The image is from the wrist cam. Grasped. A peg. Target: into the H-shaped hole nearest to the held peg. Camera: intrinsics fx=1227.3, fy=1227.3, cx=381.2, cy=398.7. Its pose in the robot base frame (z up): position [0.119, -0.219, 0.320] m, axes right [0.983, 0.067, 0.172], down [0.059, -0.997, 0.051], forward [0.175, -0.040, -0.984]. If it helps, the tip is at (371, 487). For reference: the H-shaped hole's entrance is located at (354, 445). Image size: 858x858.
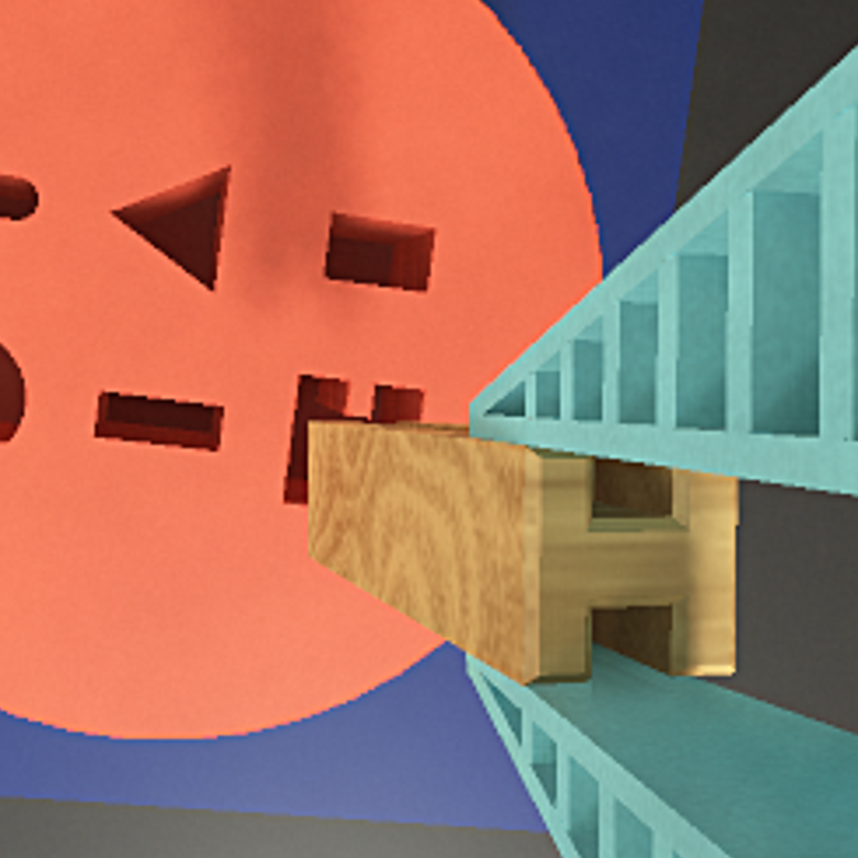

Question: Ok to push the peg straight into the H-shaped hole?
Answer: Not yet. Tilt the peg's back end 6° left and 2° toward the bottom of the picture, pivoting on its tip. Twist it 7° clockwise, as seen from its back end. Shift the peg 3.2 mm right and 3.8 mm toward the top of the picture. Then slide it straight in.
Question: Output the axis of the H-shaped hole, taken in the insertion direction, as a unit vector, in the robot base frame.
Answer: [0.00, 0.00, -1.00]
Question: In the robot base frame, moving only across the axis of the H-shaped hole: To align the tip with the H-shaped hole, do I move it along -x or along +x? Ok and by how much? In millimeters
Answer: 2.9 mm +x
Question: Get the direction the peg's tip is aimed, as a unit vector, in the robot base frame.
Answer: [-0.10, -0.05, -0.99]
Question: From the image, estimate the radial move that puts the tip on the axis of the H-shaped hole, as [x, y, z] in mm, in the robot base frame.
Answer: [2.9, 4.0, 0.0]
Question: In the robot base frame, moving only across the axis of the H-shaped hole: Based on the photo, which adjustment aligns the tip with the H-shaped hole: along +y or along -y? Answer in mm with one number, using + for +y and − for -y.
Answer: 4.0
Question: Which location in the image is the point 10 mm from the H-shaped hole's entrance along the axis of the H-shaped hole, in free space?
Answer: (362, 449)
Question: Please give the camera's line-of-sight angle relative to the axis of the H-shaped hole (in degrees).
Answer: 10
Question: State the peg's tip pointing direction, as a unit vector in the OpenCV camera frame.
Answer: [-0.27, -0.01, 0.96]
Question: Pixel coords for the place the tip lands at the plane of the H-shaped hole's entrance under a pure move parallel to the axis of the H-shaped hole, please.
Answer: (339, 463)
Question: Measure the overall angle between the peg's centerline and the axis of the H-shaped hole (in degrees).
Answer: 6
